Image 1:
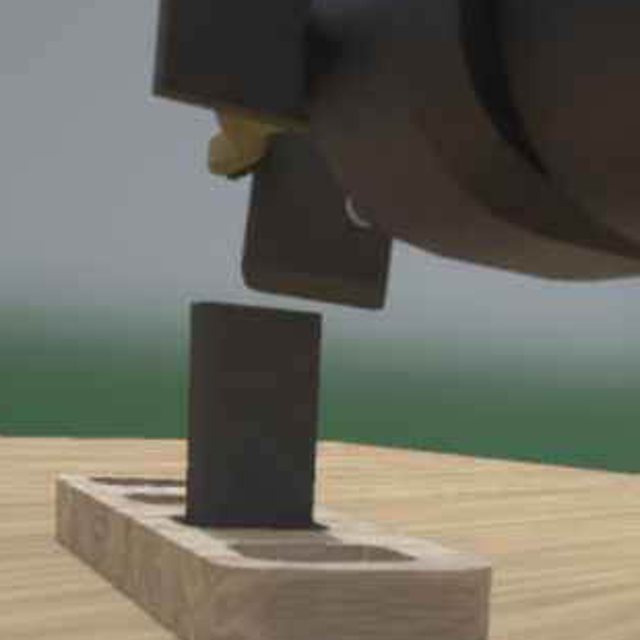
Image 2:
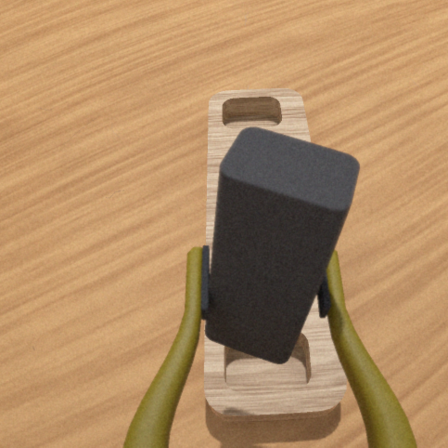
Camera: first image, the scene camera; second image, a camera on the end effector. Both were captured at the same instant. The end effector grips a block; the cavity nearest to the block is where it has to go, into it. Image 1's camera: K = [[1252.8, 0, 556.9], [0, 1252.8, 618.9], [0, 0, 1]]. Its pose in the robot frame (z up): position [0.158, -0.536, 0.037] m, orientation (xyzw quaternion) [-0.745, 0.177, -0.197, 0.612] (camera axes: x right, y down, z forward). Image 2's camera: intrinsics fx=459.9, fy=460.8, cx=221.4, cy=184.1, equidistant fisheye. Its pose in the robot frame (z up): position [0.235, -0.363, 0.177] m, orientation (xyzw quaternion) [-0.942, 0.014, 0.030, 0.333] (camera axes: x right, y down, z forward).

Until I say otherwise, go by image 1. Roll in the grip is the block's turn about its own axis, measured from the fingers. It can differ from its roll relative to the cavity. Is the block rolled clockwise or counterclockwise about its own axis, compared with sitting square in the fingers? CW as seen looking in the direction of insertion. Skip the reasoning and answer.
Clockwise
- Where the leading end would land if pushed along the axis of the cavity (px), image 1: (303, 555)
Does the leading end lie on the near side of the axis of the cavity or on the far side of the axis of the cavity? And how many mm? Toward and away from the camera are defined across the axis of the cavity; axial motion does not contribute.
Near side, 6 mm
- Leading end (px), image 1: (314, 288)
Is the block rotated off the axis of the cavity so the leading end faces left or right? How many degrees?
Left, 5°
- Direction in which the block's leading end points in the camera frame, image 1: [-0.12, 0.99, -0.03]
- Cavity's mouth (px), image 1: (321, 552)
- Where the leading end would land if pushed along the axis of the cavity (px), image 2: (254, 372)
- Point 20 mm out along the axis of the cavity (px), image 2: (268, 344)
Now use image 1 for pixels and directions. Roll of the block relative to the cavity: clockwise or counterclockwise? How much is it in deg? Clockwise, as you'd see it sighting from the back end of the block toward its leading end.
Clockwise, 21°
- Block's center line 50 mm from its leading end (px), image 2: (284, 203)
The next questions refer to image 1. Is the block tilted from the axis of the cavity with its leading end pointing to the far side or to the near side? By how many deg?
Near side, 11°
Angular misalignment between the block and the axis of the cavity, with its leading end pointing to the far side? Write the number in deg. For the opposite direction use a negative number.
-11
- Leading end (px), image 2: (253, 327)
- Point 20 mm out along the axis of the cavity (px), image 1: (326, 446)
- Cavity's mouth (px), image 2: (267, 360)
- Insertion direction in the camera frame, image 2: [0.07, 0.63, 0.78]
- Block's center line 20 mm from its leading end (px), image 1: (328, 178)
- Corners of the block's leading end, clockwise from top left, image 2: (223, 290), (303, 317), (286, 367), (200, 337)
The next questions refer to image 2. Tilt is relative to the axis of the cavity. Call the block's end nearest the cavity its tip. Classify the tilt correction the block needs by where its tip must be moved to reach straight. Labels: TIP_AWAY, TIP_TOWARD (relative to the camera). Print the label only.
TIP_AWAY
